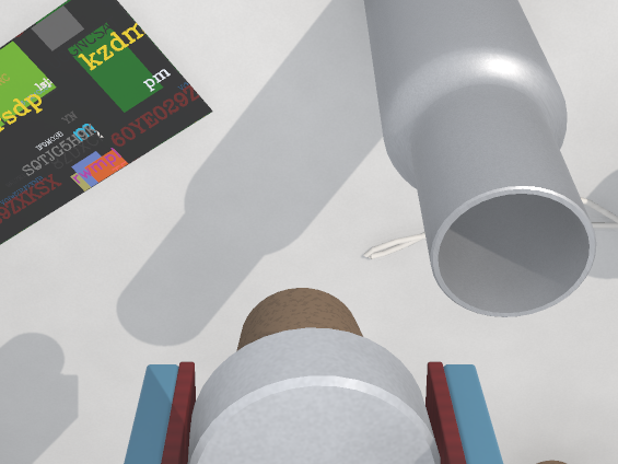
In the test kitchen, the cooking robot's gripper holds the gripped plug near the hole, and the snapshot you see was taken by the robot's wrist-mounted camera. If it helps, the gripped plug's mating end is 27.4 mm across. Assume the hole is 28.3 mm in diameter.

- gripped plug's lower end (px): (299, 339)
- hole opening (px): (513, 255)
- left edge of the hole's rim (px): (438, 264)
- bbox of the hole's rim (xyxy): [438, 194, 589, 312]
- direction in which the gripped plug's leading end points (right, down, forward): [-0.06, -0.31, 0.95]
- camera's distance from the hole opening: 19.2 cm
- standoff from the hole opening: 9.2 mm
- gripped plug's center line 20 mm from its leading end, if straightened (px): (299, 425)
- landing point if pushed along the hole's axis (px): (299, 305)
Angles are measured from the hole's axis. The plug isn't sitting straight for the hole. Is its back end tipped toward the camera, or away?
Toward
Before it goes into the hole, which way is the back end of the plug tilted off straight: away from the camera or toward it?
The back end is tilted 9° toward the camera.
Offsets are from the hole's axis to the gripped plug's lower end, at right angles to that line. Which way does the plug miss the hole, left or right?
left
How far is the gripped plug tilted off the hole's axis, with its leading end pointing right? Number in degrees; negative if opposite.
-5
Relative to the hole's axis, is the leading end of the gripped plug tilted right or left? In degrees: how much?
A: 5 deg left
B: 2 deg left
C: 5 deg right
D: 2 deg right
A
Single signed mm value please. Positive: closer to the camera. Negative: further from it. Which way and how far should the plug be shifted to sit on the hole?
5.8
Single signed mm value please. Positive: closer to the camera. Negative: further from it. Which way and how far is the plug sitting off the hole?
-5.8
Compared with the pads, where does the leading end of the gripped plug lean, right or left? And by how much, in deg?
3 deg left
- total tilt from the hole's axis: 10 deg
